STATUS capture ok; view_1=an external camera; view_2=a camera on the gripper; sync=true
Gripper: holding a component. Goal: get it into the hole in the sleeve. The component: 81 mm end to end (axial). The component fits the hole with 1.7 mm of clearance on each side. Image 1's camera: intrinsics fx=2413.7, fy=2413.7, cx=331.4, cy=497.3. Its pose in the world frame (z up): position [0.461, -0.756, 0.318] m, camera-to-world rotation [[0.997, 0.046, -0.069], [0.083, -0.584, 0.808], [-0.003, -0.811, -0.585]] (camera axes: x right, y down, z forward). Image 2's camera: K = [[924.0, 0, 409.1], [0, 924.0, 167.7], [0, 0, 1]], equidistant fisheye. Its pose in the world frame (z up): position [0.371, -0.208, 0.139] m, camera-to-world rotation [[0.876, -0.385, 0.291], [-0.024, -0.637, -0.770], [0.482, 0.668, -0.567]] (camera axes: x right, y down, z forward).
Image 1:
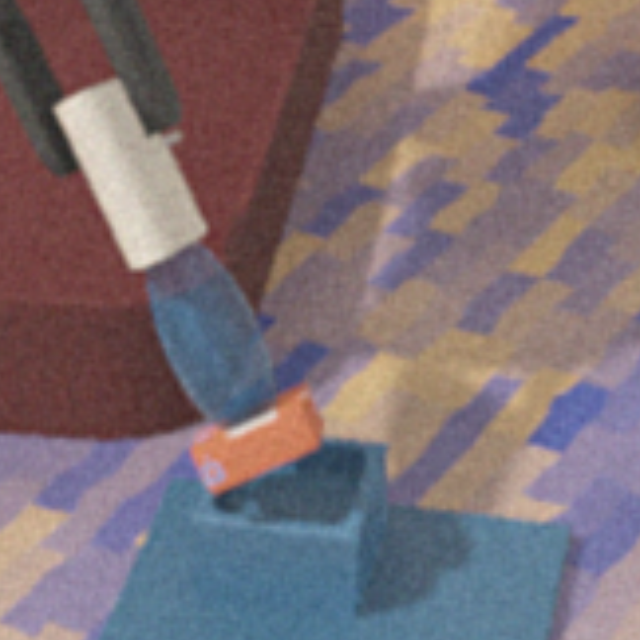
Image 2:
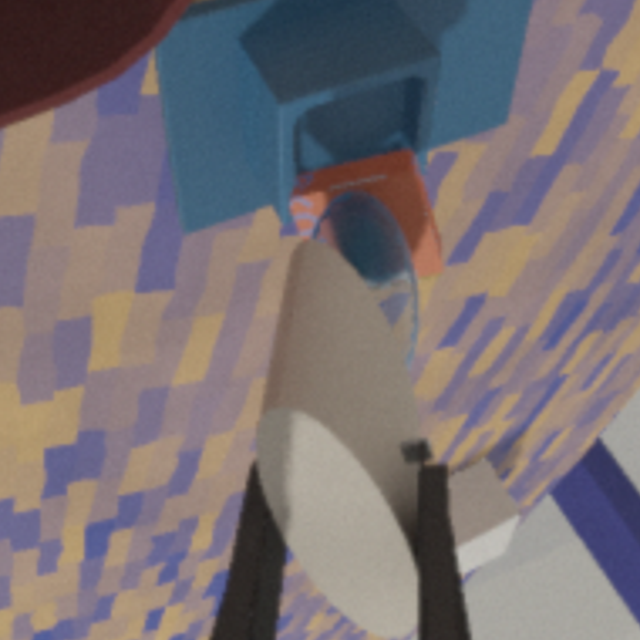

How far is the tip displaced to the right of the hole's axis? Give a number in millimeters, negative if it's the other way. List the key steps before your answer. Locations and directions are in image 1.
Tip at (269, 460), hole at (291, 478)
Gap along the axis ≈ 10.1 mm
Pushed straight in, it lands at (270, 500)
Its miss has a component of 21.4 px to the left
Scale that way ≈ 4.83 px/mm
Offset = 21.4 / 4.83 = 4.4 mm
=> -4.4

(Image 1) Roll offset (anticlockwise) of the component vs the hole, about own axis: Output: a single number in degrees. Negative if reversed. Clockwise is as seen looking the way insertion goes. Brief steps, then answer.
Across its tip, its midline runs from (218, 483) to (321, 436)
Matched to the hole, that would run from (221, 479) to (319, 440)
So it's rolled about 15° anticlockwise
=> +15

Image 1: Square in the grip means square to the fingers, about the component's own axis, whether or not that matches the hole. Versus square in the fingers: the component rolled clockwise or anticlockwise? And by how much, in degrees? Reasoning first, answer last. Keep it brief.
Across its tip, its midline runs from (218, 483) to (321, 436)
Square in the fingers, that would run from (221, 479) to (319, 440)
So it's rolled about 15° anticlockwise
=> Anticlockwise, 15°

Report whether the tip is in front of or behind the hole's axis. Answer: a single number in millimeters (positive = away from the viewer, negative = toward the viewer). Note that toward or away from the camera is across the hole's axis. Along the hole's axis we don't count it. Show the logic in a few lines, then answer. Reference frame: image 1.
Image 1: tip at (269, 460), hole at (291, 478)
Image 2: tip at (370, 210), hole at (360, 144)
Let g be the gap along the axis, d the offset away from image 1's camera, and s the offset to the right in image 1
s ≈ -4.4 mm
In image 1 it looks 3.8 mm out along the axis: 0.82 g + 0.58 d = 3.8
In image 2 it looks 12.1 mm out along the axis: 0.79 g - 0.6 d + 0.13 s = 12.1
Solving: g = 10.1 mm, d = -7.8 mm
=> -7.8

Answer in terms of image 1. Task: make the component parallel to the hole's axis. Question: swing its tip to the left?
Yes

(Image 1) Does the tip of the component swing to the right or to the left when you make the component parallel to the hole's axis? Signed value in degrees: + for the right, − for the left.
-24

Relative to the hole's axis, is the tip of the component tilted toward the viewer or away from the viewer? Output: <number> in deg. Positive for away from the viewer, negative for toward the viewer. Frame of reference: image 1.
-26

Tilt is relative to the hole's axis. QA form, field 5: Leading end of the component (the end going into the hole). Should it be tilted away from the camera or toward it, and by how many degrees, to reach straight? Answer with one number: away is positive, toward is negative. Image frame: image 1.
26°
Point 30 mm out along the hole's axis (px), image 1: (289, 356)
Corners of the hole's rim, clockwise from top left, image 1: (242, 433), (370, 448), (343, 525), (210, 509)
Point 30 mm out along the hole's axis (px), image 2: (434, 251)
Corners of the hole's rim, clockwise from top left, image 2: (296, 114), (427, 73), (414, 170), (297, 211)
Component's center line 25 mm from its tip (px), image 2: (364, 285)
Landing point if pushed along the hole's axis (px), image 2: (347, 176)
